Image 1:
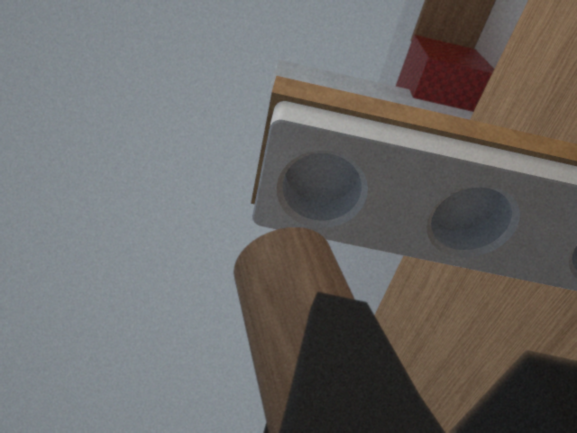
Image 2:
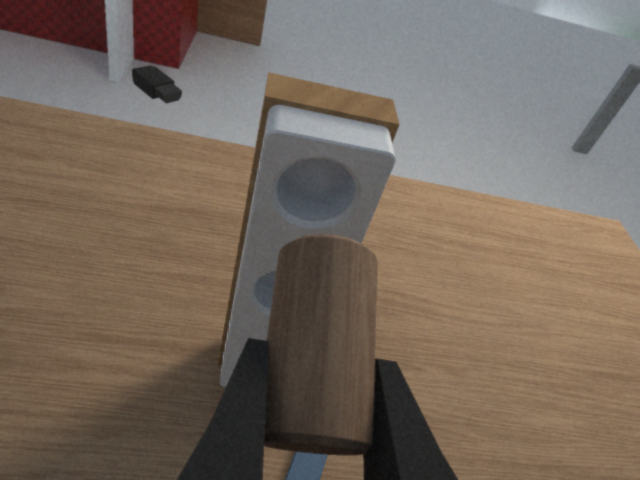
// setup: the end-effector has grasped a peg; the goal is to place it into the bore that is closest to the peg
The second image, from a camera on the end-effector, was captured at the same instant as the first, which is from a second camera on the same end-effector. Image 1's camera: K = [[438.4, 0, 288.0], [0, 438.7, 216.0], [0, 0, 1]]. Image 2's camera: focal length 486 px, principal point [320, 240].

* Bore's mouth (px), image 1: [321, 191]
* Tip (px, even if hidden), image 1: [281, 260]
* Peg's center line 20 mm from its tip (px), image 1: [301, 318]
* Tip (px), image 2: [328, 255]
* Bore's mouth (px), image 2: [316, 195]
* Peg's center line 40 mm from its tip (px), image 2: [315, 404]
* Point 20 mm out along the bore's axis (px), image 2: [317, 233]
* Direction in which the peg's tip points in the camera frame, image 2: [0.08, -0.88, 0.47]
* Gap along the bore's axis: 41 mm
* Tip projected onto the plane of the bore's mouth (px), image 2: [324, 169]
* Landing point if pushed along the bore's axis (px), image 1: [291, 184]
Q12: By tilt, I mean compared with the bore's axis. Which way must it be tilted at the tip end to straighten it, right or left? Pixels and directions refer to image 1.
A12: right
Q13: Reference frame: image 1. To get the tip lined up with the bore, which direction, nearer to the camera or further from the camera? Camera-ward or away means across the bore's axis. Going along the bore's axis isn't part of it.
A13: Further
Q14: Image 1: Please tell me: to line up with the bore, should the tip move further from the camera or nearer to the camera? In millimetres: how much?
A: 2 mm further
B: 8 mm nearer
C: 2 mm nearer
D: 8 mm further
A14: A
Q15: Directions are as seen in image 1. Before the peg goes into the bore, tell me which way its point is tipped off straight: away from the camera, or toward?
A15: Toward
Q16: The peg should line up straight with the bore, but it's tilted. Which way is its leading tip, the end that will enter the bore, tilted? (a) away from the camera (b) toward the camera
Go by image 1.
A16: b
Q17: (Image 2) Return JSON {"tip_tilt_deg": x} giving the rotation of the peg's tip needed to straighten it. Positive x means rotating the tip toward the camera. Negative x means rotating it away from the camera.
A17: {"tip_tilt_deg": -18}
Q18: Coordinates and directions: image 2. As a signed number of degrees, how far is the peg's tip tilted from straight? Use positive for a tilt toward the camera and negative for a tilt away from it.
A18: +18°
